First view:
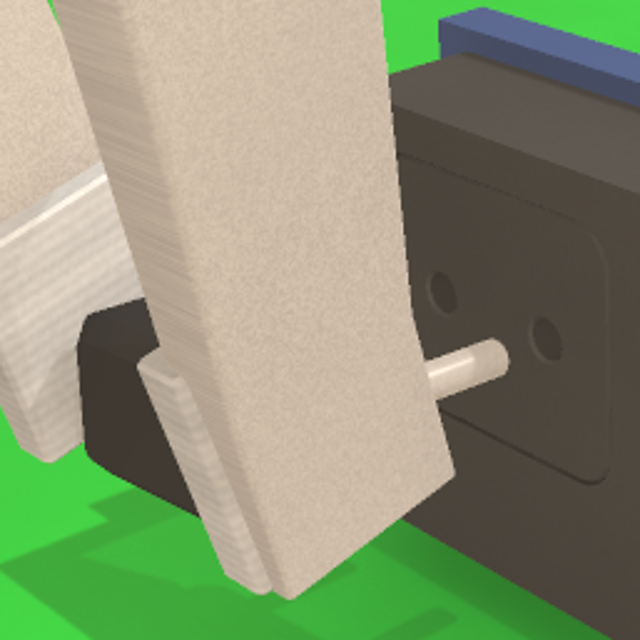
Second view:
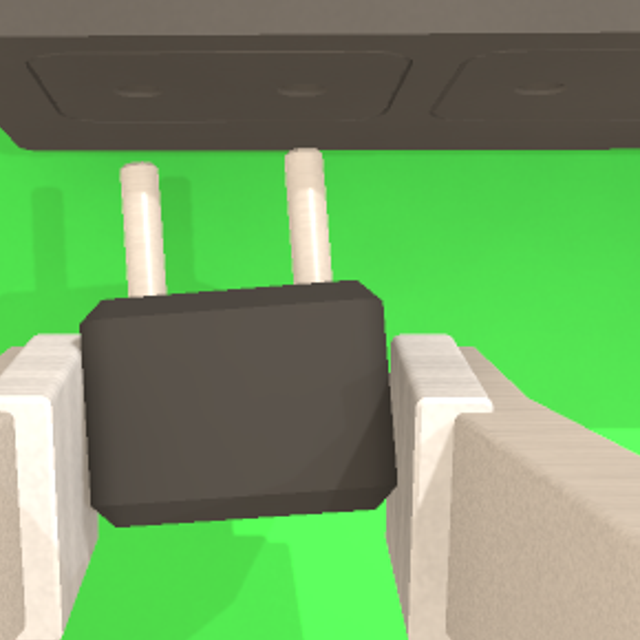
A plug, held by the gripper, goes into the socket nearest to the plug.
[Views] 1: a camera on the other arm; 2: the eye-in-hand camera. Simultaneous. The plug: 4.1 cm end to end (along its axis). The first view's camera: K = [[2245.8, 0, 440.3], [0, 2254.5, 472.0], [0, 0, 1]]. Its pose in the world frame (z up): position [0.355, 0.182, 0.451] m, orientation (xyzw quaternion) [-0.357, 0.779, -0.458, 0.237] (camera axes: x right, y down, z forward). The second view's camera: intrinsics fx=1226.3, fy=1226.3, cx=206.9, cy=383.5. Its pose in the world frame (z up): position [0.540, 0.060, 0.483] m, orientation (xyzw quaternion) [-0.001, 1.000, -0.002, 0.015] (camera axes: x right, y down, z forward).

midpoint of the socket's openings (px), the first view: [491, 316]
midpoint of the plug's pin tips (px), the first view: [441, 335]
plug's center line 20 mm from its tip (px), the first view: [311, 381]
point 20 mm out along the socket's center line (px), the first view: [358, 367]
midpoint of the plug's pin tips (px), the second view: [220, 158]
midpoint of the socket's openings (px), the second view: [220, 90]
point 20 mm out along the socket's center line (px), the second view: [220, 263]
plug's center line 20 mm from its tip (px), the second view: [233, 330]
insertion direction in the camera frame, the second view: [0.00, -1.00, 0.00]
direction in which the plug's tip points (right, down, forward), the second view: [-0.07, -0.99, 0.07]
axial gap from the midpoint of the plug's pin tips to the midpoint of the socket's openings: 8 mm
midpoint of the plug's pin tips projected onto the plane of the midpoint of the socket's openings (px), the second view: [220, 90]
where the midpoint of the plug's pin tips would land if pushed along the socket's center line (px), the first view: [492, 315]
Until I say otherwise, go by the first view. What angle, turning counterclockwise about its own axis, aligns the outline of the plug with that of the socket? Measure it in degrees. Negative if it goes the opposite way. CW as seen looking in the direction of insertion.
-1.4
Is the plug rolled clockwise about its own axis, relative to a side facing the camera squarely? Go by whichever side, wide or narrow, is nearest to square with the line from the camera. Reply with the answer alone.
yes
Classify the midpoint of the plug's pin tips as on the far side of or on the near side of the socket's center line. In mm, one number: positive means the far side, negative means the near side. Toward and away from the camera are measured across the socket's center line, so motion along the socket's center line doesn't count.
0
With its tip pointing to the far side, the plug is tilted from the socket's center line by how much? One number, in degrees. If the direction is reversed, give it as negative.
+5.6
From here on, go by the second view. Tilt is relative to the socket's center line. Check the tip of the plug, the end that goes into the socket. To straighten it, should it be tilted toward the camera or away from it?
Toward the camera
